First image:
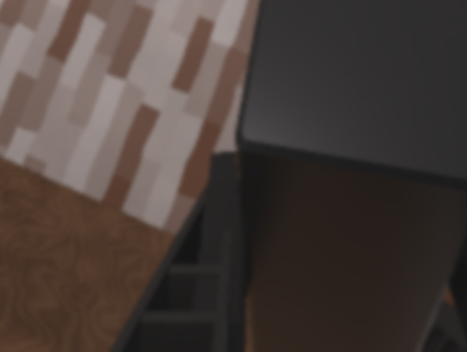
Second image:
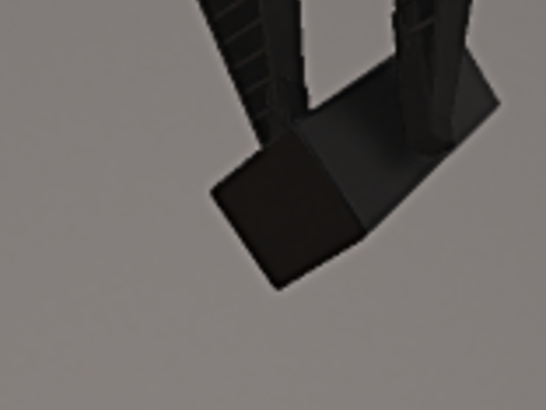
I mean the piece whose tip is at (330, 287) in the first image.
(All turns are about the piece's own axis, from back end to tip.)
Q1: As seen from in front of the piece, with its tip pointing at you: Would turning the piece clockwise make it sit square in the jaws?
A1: Yes
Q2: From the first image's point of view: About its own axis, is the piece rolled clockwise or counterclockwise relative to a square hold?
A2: Clockwise
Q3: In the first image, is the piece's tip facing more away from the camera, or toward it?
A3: Away
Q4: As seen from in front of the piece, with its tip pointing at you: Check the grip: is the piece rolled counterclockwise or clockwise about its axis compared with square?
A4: Counterclockwise
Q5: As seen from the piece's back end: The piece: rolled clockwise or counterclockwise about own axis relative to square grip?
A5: Clockwise
